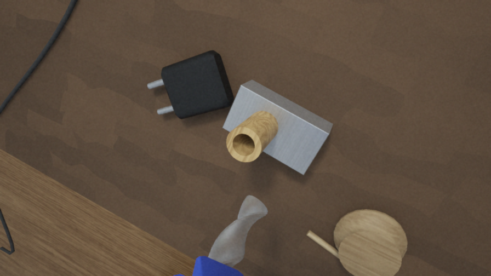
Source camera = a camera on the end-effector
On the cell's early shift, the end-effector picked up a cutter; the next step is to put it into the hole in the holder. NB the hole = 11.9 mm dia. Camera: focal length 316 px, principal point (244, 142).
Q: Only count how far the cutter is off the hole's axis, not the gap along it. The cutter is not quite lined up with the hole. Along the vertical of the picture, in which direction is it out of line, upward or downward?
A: Downward
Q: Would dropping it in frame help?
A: No
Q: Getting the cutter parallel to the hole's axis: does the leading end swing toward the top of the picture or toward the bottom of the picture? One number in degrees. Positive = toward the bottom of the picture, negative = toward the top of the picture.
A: 0
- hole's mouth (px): (243, 144)
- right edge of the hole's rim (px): (254, 146)
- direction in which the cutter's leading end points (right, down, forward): [0.35, -0.33, 0.88]
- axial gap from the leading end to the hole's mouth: 25.2 mm
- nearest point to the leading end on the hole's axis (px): (223, 164)
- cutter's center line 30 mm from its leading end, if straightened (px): (230, 247)
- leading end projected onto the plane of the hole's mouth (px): (272, 179)
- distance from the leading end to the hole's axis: 22.8 mm
